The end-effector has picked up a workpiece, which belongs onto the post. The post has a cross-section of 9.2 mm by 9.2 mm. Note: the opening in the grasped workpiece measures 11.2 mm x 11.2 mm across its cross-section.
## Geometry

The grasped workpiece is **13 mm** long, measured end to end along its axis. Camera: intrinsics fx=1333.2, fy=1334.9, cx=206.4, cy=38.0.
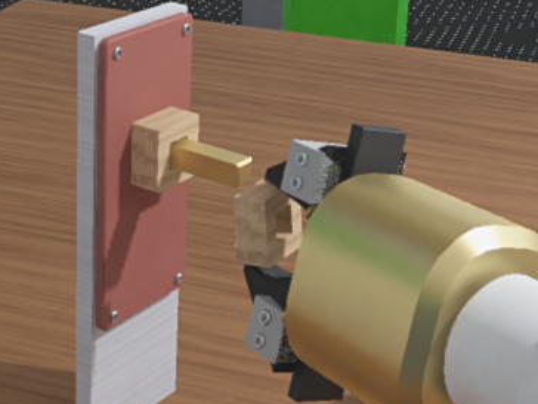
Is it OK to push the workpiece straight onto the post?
No. Tilt the workpiece's tail end 8 deg toward the bottom of the picture, pivoting on its leading end. Shift the workpiece 14.5 mm toward the top of the picture and 1.0 mm away from the viewer. Then guide it straight on.
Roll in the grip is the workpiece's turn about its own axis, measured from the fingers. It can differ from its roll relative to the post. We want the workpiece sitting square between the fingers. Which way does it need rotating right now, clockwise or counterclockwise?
It needs rotating clockwise, by 15°.
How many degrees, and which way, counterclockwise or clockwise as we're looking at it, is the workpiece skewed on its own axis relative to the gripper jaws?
15 degrees counterclockwise
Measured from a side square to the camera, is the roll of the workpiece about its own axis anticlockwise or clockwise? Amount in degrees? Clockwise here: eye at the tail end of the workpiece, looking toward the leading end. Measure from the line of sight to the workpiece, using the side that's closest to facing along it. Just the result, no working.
24 deg anticlockwise
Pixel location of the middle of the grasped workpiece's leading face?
(252, 218)
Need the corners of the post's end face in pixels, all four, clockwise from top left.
(239, 166), (251, 160), (250, 180), (238, 186)
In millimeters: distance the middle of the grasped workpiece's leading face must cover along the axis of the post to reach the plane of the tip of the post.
9.0 mm
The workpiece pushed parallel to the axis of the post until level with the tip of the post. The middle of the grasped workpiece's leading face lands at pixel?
(231, 211)
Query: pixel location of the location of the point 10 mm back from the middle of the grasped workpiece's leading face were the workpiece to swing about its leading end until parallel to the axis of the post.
(276, 226)
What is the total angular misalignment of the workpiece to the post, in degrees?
8
